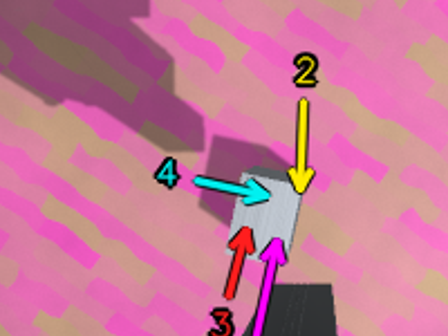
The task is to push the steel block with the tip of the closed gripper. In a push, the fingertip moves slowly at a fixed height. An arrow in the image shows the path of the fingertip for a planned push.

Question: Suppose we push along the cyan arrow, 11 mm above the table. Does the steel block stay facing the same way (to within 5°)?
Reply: No

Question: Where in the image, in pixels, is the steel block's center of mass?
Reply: (268, 212)

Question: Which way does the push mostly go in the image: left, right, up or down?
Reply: right

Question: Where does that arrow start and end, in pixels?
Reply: From (197, 180) to (265, 195)
